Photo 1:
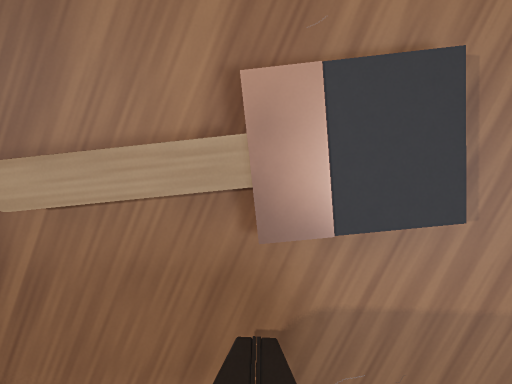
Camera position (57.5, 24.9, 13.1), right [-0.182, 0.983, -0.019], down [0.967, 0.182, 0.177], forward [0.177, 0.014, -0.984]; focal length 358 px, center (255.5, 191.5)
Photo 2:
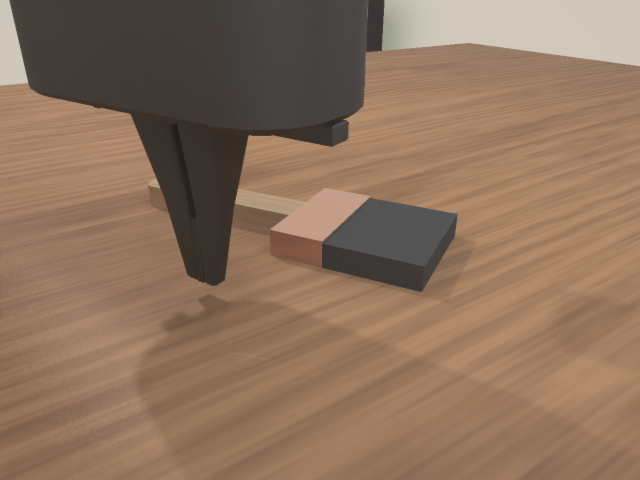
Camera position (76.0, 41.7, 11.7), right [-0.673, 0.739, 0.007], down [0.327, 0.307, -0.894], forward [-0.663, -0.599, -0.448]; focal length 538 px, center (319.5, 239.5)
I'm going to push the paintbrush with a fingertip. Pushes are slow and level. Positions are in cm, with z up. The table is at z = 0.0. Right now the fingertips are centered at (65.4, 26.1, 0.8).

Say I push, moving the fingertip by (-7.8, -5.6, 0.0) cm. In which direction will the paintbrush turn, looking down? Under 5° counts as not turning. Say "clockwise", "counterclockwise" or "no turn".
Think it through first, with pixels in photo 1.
The push goes from (256, 343) to (135, 109).
In photo 1, it goes mostly up.
The center of mass is at (272, 156).
The push's line passes left of the center of mass.
Pushing up, left of the center of mass, turns it clockwise.
Answer: clockwise
